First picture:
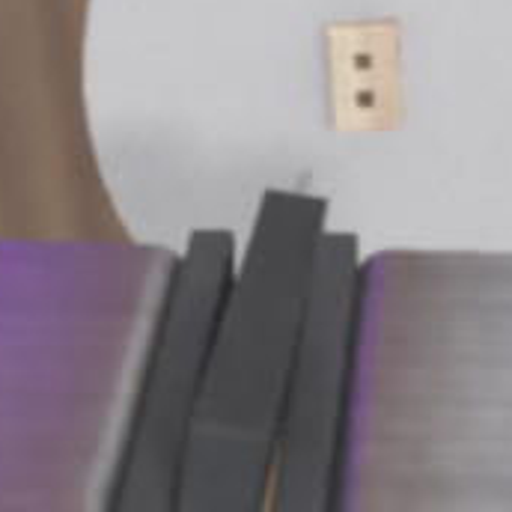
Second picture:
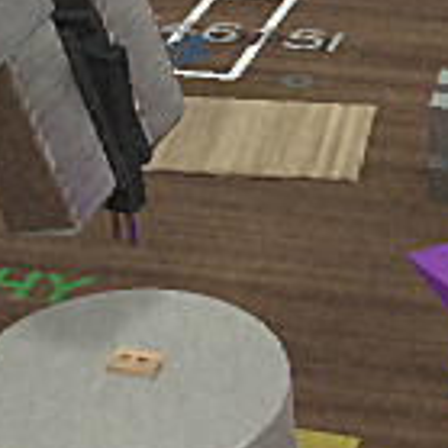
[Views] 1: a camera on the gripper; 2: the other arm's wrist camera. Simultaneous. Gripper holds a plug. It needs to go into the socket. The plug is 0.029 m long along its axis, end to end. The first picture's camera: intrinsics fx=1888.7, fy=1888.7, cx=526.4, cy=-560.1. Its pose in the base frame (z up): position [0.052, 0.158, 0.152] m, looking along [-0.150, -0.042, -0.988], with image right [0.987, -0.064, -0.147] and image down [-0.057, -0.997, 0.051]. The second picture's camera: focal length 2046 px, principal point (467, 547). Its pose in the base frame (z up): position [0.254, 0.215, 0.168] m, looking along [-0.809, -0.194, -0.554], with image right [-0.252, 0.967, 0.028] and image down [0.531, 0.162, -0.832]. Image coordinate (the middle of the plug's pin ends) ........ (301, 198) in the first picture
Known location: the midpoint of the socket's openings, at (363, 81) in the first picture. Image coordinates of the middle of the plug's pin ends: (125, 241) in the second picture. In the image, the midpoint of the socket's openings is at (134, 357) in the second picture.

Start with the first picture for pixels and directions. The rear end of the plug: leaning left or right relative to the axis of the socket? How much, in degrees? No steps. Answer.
0°

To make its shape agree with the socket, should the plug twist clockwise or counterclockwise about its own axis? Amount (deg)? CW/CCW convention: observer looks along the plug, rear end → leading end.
13° counterclockwise

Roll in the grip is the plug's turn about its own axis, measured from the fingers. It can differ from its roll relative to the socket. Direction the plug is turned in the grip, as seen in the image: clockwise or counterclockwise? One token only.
clockwise

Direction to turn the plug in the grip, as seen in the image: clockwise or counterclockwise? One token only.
counterclockwise
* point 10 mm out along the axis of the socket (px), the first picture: (348, 142)
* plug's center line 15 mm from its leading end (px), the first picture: (264, 331)
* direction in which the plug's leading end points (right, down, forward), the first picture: [0.00, -0.04, 1.00]
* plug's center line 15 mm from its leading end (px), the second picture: (111, 143)
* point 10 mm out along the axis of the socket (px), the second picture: (126, 297)
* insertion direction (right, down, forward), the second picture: [0.01, 0.75, 0.66]
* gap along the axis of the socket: 18 mm
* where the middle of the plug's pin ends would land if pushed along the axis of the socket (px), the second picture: (140, 349)
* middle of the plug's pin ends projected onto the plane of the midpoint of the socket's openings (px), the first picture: (335, 81)

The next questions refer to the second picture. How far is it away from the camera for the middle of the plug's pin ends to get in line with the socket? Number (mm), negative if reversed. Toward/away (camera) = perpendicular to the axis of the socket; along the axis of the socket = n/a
-2

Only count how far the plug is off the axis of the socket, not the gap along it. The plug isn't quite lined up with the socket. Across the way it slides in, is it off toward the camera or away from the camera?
away

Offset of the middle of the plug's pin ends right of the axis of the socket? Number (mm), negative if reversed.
1

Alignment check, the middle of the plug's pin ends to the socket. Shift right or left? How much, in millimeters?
1 mm left
